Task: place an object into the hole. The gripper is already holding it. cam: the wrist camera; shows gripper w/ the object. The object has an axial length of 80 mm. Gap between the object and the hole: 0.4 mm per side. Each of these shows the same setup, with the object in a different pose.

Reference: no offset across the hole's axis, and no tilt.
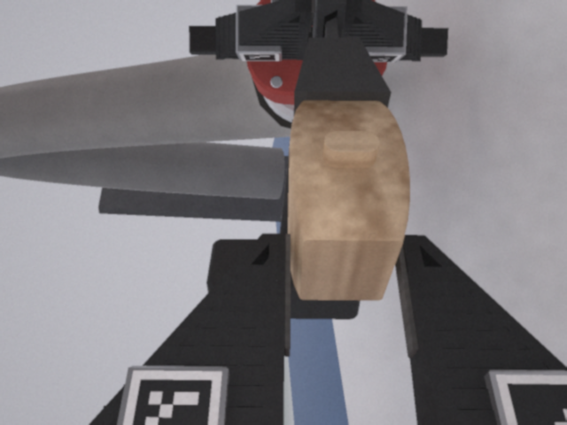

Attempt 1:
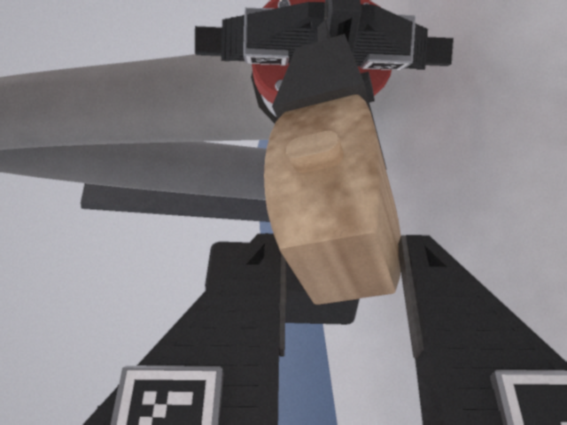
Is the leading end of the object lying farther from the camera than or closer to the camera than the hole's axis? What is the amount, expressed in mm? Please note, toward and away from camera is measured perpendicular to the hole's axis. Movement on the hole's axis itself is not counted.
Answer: Closer, 1 mm

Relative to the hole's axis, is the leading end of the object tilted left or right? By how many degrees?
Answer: 0°

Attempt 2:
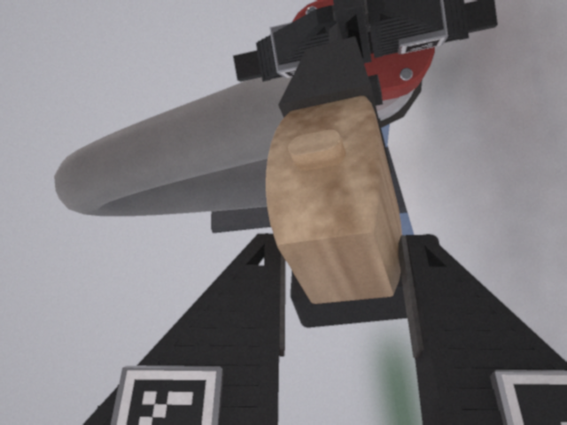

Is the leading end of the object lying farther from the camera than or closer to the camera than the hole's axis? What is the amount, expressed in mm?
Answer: 0 mm

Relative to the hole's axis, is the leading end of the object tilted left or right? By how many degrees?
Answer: Right, 3°

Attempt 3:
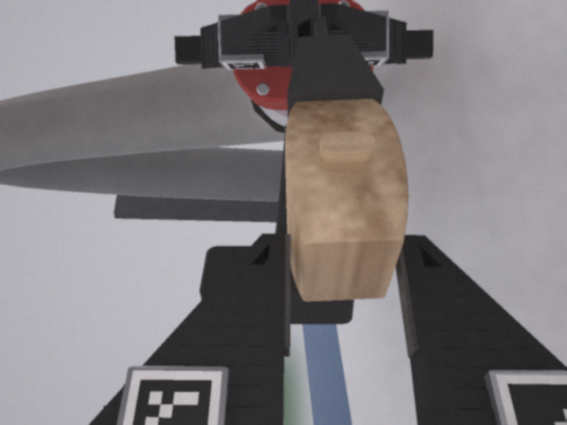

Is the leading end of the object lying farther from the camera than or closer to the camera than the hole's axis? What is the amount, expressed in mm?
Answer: Closer, 2 mm

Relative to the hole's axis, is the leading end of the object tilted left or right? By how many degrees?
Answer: Left, 3°

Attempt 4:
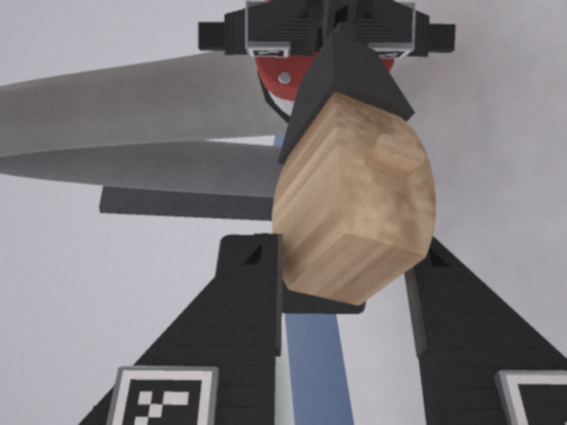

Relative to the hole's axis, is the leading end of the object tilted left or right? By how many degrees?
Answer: 0°
